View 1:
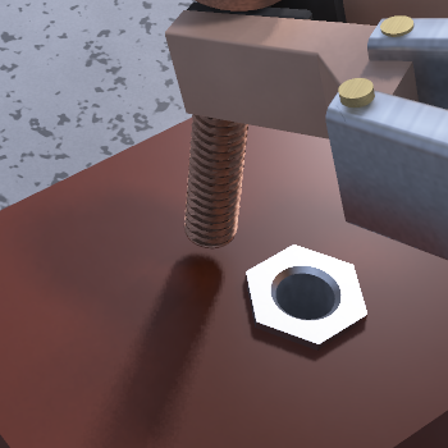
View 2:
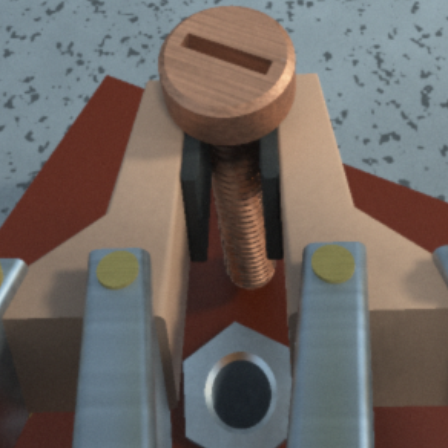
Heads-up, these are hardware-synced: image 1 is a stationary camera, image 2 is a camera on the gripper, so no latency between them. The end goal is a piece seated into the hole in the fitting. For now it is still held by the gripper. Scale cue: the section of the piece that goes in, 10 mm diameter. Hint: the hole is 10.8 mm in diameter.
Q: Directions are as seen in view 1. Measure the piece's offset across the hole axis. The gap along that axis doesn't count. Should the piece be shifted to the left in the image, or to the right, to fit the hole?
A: It should be shifted to the right.

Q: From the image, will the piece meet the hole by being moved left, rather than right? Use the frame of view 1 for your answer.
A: No

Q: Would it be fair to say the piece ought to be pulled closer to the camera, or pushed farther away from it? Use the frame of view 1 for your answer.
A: pulled
